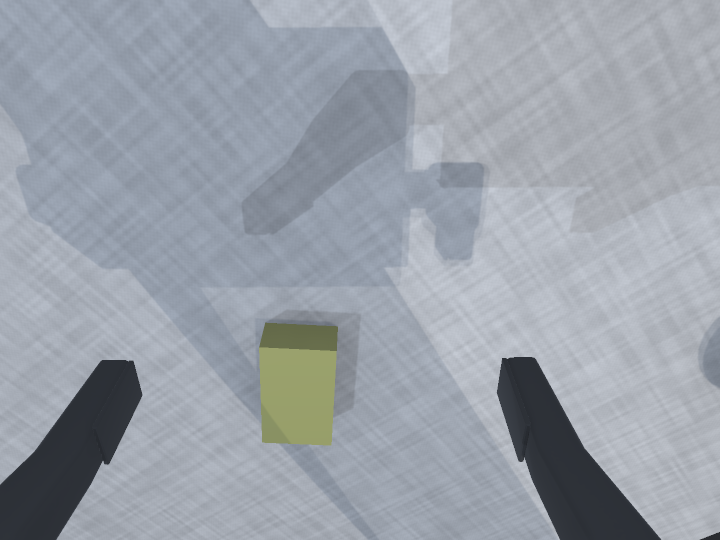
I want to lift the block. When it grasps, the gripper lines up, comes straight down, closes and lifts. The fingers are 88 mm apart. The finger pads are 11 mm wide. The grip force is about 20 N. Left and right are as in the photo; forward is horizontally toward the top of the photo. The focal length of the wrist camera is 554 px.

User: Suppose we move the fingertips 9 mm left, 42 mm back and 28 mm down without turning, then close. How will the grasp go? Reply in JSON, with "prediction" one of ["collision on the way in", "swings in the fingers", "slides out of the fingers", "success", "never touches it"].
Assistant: {"prediction": "never touches it"}

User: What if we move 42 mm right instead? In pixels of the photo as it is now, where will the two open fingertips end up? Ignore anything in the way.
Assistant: [312, 377] and [672, 374]

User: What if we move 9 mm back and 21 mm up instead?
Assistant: [114, 473] and [515, 470]
